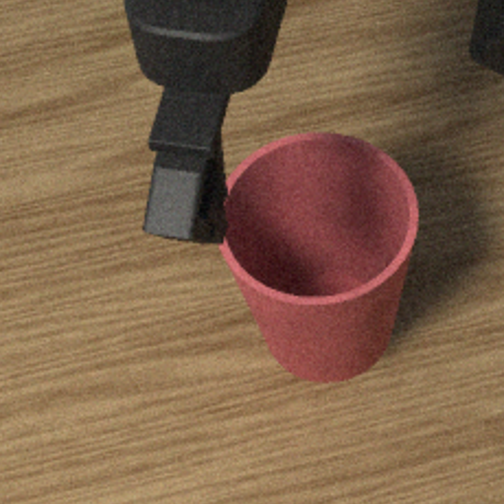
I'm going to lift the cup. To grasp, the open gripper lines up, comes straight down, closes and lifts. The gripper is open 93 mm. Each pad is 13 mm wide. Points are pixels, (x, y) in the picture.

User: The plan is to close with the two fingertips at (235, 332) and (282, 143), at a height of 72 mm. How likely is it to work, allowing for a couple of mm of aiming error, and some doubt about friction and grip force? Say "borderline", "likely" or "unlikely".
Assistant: borderline
